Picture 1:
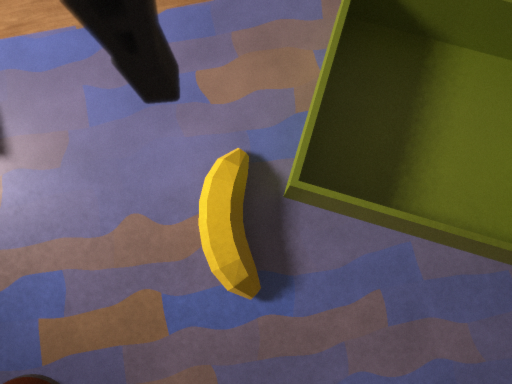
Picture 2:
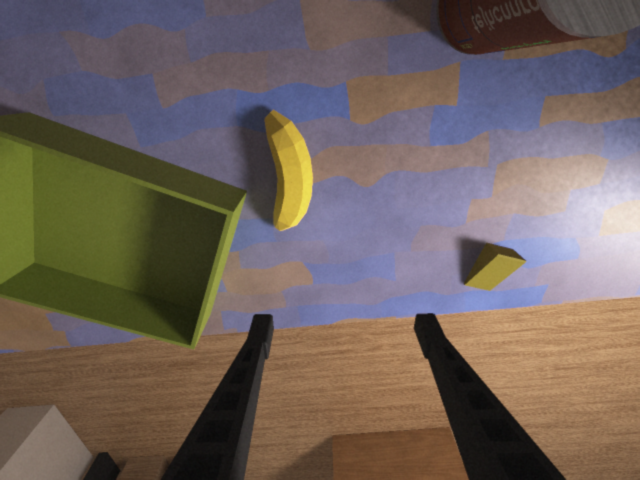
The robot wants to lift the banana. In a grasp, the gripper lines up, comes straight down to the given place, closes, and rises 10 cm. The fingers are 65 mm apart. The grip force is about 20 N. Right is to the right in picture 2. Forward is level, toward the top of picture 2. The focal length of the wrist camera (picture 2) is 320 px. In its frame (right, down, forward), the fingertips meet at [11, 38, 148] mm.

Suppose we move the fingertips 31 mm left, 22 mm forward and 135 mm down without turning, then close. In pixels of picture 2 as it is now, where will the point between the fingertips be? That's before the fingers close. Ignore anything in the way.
[295, 186]

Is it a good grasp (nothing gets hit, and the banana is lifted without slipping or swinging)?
No.
